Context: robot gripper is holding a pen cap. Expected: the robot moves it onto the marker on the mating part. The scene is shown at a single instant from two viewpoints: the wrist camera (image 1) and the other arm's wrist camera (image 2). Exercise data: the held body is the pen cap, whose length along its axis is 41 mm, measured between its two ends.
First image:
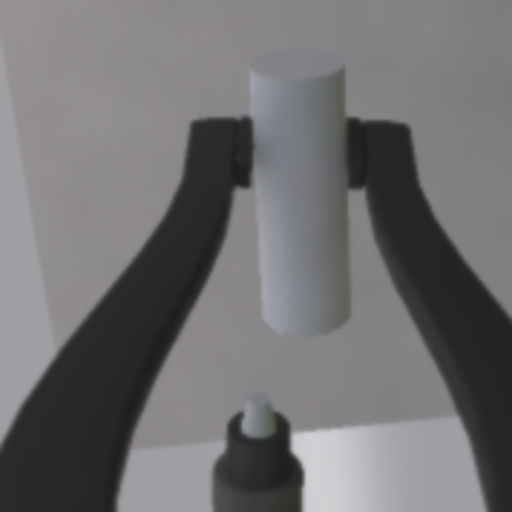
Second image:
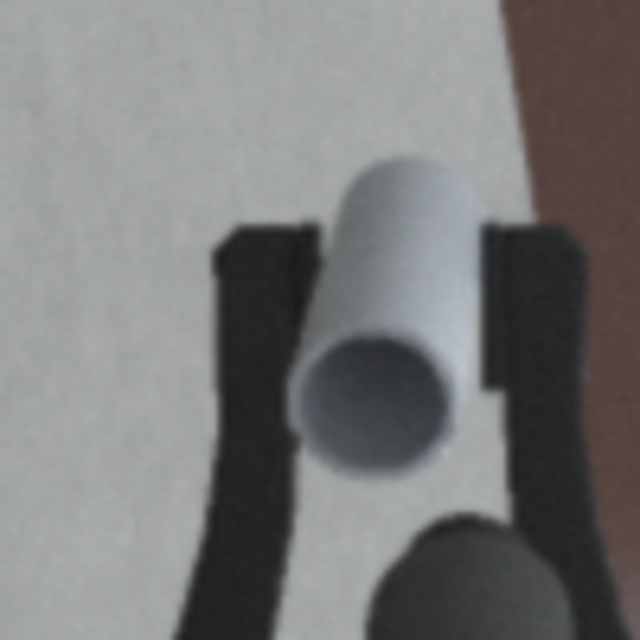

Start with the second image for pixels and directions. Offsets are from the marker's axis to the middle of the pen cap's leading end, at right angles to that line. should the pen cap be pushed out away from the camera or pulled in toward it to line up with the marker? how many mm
pushed out away from the camera, 6.5 mm

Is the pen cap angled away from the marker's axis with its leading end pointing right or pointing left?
left

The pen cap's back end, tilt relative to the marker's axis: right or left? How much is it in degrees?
3.6 degrees right

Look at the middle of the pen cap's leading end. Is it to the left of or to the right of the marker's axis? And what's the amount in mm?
7.2 mm left

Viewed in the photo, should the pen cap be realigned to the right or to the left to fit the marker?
Right
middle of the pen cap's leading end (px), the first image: (307, 314)
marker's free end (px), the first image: (259, 399)
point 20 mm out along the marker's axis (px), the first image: (261, 284)
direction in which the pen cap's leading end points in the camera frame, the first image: [0.04, 0.94, 0.35]
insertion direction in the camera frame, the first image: [-0.02, 0.94, 0.35]
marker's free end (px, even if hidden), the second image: (466, 543)
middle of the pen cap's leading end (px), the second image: (373, 404)
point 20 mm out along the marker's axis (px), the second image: (463, 436)
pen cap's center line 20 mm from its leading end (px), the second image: (393, 311)
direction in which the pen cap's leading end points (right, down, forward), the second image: [-0.06, 0.44, -0.90]
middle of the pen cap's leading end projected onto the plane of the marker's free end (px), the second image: (370, 462)
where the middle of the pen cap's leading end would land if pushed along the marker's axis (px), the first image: (305, 375)
